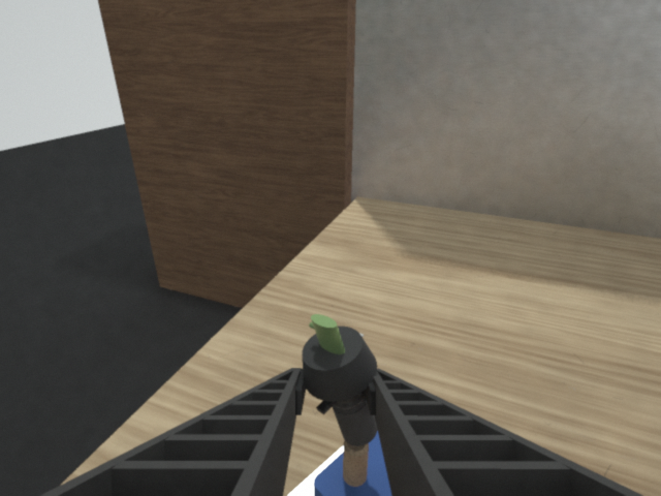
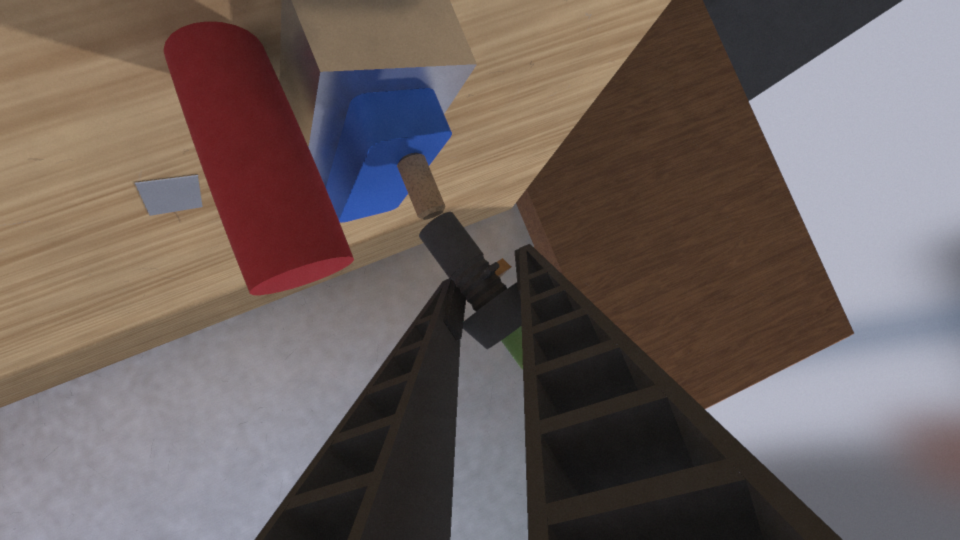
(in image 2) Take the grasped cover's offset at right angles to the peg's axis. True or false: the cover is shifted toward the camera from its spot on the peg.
False
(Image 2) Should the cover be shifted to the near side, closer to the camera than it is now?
Yes
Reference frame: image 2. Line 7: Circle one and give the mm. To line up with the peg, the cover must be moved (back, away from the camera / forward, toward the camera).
Forward, toward the camera, 4.8 mm
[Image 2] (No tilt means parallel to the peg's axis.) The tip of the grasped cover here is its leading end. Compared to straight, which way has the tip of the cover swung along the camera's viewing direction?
Away from the camera
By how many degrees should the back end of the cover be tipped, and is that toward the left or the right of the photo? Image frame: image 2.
14°, toward the left.
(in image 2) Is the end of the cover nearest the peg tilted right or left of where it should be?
left
